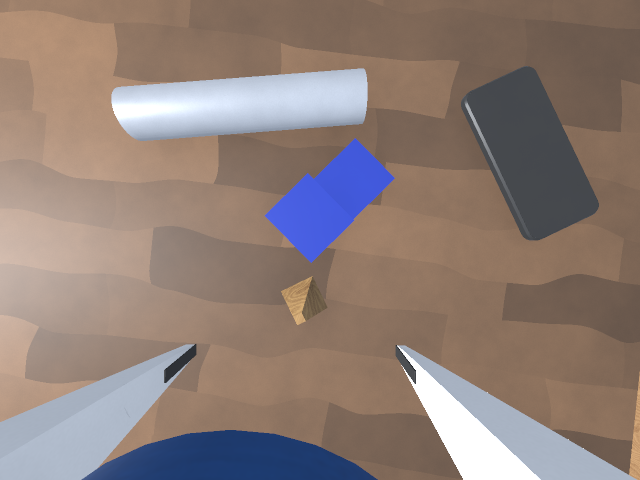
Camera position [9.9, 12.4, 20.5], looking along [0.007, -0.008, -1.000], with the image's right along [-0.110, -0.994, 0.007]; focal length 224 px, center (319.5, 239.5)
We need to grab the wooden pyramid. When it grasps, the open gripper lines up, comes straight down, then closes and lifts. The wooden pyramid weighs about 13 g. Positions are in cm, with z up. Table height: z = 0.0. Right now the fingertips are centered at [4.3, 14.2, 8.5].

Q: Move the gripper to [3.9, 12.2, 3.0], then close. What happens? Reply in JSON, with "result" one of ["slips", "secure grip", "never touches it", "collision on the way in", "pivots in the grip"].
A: {"result": "slips"}

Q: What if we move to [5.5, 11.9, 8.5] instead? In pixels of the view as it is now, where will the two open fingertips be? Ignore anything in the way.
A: [238, 322] and [436, 323]

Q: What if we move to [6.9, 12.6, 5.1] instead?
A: [243, 285] and [396, 286]
